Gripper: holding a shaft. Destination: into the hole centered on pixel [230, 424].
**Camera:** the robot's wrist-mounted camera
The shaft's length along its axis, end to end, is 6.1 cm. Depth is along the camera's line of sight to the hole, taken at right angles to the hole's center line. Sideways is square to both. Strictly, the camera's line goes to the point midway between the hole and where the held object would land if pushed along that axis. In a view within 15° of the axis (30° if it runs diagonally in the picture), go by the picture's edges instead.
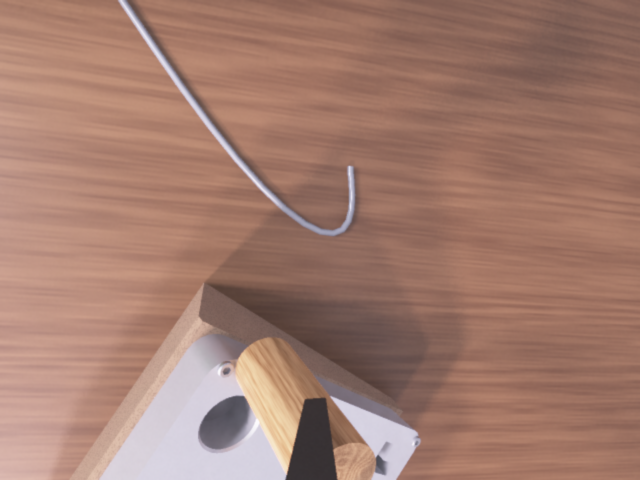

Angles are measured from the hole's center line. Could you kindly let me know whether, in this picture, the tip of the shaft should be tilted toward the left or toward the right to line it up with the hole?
The tip should be tilted toward the left.
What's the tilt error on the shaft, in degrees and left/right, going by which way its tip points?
5° right
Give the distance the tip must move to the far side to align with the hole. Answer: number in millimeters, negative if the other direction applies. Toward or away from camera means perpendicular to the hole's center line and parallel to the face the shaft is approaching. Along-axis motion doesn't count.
15
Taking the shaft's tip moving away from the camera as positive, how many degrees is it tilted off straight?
3°
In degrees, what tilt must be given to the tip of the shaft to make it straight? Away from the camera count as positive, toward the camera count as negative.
-3°
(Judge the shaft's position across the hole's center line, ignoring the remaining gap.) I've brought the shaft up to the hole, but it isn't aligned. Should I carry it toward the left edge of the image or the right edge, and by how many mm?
The left edge, 24 mm
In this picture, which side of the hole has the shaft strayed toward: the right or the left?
It has strayed toward the right.
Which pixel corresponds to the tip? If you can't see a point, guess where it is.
x=265, y=364
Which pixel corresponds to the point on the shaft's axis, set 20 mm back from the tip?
x=284, y=394
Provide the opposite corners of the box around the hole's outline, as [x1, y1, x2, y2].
[200, 397, 258, 451]
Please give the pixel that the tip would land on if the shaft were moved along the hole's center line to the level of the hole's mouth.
x=263, y=363
